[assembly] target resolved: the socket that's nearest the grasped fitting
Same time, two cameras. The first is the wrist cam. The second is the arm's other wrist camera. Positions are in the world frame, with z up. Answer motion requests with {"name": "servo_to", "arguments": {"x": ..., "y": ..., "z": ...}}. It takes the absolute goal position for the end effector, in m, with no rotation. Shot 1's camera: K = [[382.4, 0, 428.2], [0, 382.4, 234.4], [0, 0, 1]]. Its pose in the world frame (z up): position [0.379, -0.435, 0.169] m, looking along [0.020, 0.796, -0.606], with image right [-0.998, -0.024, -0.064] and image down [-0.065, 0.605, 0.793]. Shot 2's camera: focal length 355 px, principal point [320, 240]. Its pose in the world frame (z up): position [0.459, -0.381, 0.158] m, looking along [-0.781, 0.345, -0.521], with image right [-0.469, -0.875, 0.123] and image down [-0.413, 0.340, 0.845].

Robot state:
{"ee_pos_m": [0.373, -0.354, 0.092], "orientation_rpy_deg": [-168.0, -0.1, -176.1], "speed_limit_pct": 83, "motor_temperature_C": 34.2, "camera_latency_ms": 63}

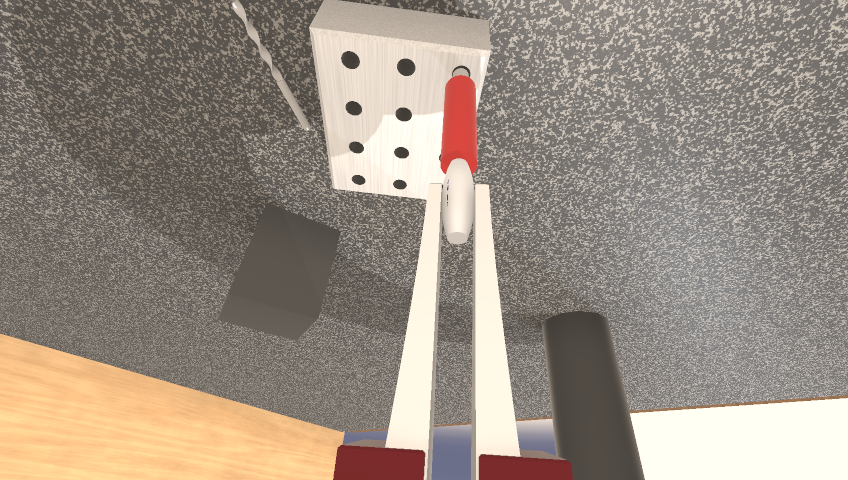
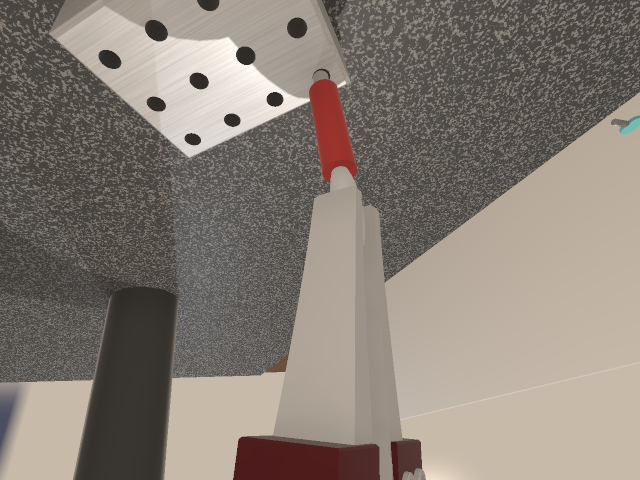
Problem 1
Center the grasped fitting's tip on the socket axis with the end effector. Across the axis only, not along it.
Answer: {"name": "servo_to", "arguments": {"x": 0.373, "y": -0.354, "z": 0.092}}
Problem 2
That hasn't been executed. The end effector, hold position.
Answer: {"name": "servo_to", "arguments": {"x": 0.373, "y": -0.354, "z": 0.092}}
